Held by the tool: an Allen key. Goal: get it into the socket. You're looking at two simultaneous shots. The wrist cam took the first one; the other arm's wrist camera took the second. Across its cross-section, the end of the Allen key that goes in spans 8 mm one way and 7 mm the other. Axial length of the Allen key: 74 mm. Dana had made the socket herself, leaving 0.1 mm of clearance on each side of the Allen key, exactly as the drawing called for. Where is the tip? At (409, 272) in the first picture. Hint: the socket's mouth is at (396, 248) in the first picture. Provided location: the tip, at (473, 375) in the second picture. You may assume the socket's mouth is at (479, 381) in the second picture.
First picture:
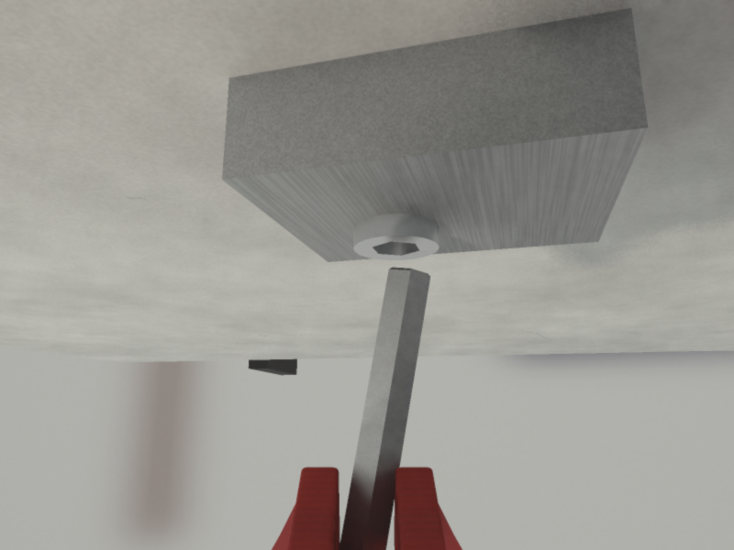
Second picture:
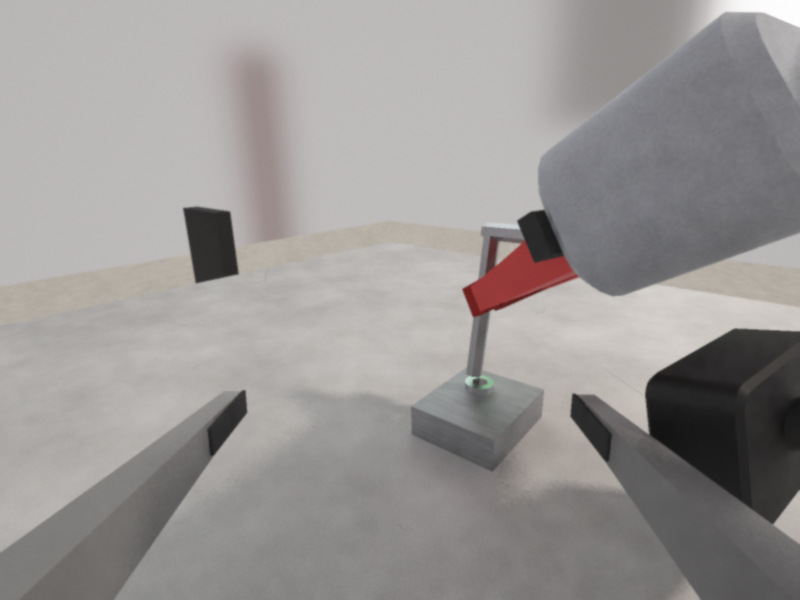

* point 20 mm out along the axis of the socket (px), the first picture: (397, 370)
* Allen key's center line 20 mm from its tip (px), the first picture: (388, 392)
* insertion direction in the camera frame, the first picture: [0.00, -0.97, 0.25]
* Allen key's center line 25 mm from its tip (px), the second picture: (480, 325)
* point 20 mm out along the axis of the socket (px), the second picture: (481, 344)
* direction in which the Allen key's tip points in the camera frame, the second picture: [-0.09, 0.98, 0.17]
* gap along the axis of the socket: 3.5 mm
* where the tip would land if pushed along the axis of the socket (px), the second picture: (473, 381)
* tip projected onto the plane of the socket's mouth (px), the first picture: (408, 252)
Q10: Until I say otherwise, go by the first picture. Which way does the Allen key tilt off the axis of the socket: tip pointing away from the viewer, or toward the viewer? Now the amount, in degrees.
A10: 2 degrees toward
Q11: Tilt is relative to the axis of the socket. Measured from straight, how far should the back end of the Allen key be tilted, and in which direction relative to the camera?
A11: 2°, toward the camera
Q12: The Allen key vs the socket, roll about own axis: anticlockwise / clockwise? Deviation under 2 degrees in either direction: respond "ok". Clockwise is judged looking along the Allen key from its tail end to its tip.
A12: clockwise
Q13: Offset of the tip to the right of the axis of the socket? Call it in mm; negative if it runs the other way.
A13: 2.1
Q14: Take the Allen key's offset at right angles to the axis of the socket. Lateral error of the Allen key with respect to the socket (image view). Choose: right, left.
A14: Right
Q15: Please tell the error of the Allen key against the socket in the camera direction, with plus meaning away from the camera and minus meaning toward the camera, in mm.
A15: +2.1 mm
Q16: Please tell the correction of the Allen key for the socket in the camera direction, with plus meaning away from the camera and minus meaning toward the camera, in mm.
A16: -2.1 mm
